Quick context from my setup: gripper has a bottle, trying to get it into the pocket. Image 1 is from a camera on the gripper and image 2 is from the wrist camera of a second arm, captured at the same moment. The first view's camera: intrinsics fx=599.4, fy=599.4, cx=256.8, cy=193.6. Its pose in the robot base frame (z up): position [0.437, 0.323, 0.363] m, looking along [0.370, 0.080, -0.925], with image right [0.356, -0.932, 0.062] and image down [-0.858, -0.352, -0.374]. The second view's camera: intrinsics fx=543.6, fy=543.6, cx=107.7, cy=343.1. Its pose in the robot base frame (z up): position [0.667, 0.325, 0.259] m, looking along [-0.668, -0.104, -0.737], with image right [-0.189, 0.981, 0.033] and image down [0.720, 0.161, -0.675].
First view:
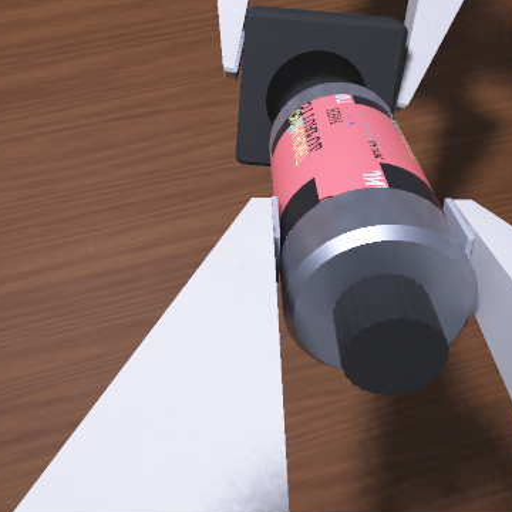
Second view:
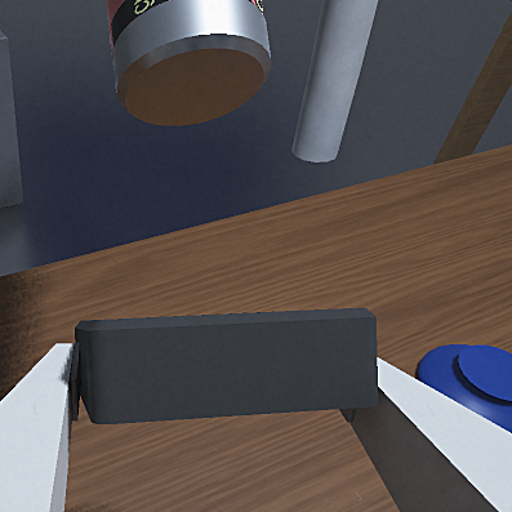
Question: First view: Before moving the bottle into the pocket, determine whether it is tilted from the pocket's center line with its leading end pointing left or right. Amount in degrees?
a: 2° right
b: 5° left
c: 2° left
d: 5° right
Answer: c
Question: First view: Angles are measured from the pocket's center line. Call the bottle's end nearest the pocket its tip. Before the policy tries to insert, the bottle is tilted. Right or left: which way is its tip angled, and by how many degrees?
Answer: Left, 2 degrees
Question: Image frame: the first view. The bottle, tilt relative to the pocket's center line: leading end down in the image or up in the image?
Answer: up
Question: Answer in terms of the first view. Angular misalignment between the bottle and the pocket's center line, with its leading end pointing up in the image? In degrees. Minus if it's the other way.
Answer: 8
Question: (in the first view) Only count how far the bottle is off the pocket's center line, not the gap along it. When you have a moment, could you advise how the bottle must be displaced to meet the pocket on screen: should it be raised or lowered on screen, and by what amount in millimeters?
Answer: Lowered, 2 mm
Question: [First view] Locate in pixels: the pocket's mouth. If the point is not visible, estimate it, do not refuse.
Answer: (316, 101)
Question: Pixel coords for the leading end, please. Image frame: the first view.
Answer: (332, 139)
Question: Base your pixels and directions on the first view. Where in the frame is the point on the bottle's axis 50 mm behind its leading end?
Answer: (359, 234)
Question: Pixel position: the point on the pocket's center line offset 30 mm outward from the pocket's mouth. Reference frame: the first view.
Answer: (323, 123)
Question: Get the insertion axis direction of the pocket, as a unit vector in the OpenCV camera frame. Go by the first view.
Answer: [0.01, -0.39, 0.92]
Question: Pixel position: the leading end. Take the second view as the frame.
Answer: (193, 91)
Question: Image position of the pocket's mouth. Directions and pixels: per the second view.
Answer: (199, 315)
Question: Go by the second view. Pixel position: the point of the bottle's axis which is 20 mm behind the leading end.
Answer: (184, 16)
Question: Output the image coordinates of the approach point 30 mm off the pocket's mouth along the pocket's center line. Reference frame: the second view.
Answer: (194, 198)
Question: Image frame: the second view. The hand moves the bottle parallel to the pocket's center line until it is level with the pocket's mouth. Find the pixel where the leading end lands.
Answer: (201, 315)
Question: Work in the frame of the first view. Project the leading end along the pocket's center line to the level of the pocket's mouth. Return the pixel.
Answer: (317, 95)
